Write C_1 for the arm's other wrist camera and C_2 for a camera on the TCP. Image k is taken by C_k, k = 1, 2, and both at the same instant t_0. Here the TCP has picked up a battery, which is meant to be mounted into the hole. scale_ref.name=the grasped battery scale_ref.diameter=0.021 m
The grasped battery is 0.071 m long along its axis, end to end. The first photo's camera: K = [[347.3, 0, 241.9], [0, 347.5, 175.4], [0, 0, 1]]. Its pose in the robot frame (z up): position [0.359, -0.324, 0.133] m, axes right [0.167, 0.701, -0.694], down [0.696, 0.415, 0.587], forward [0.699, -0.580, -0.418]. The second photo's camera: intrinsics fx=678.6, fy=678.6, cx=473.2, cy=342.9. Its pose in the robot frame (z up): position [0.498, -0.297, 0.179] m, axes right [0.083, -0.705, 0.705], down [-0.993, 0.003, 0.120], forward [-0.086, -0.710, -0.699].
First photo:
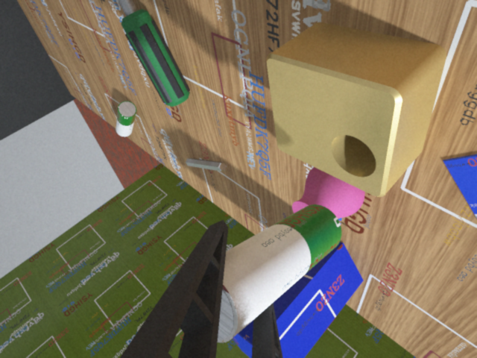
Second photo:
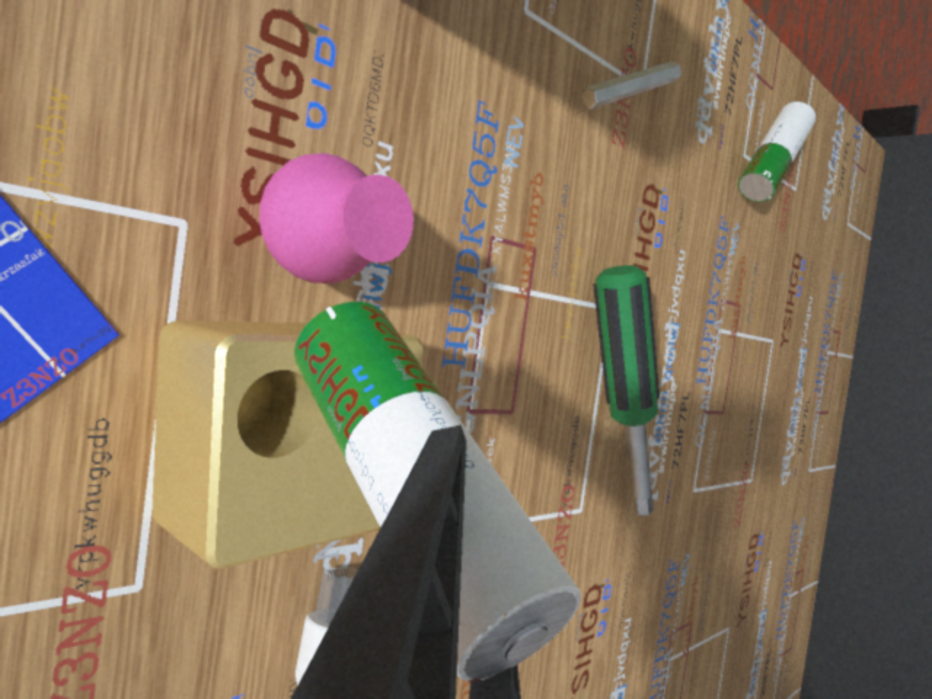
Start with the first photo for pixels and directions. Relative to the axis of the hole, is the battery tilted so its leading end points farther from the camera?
Yes
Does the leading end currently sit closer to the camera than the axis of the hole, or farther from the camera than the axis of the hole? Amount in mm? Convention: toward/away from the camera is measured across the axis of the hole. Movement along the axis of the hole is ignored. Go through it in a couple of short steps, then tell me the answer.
The first photo: leading end at (318, 227), hole at (352, 156)
The second photo: leading end at (342, 341), hole at (279, 413)
Let g be the gap along the axis, d the offset away from the first photo's camera, and s the offset to the right in the first photo
s ≈ 10.3 mm
In the first photo it looks 31.5 mm out along the axis: 0.77 g + 0.64 d - 0.03 s = 31.5
In the second photo it looks -18.4 mm across the axis (down is positive): -1.0 d - 0.05 s = -18.4
Solving: g = 26.4 mm, d = 17.9 mm
Final answer: 17.9 mm farther
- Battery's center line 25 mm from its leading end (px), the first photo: (289, 248)
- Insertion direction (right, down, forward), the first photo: [0.69, -0.59, 0.42]
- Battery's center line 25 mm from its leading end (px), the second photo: (392, 423)
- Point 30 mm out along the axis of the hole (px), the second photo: (352, 441)
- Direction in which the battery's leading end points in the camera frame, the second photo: [-0.49, -0.61, 0.63]
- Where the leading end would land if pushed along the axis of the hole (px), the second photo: (278, 328)
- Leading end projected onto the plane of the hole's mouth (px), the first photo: (353, 190)
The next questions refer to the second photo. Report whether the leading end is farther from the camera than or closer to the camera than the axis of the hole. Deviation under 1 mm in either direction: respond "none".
Closer
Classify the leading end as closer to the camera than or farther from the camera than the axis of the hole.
Closer
